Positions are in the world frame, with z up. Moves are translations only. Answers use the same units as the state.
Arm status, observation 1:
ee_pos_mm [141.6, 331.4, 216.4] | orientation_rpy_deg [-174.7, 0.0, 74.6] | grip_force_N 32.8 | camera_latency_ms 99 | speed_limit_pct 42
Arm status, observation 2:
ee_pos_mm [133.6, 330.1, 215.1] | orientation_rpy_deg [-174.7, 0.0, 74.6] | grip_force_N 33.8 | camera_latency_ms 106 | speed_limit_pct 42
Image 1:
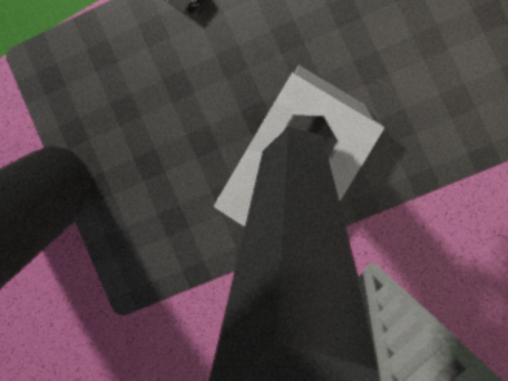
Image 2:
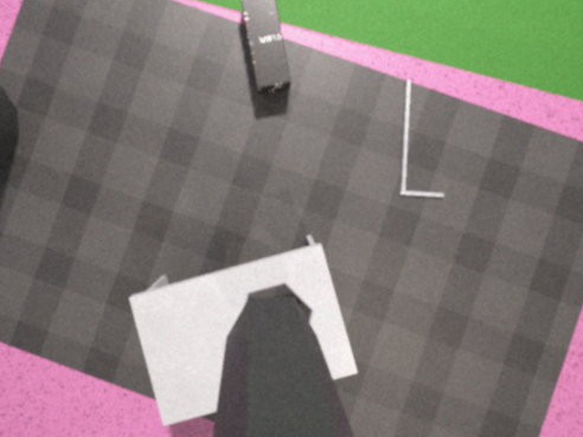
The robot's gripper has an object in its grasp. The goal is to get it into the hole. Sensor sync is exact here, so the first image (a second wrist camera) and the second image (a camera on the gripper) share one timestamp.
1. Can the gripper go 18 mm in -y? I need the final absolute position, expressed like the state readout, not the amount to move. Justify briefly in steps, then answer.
Now at [133.6, 330.1, 215.1]
Move by [0.0, -18.0, 0.0]
x: 133.6 + 0.0 = 133.6
y: 330.1 - 18.0 = 312.1
z: 215.1 + 0.0 = 215.1
Answer: [133.6, 312.1, 215.1]

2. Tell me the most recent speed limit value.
42%
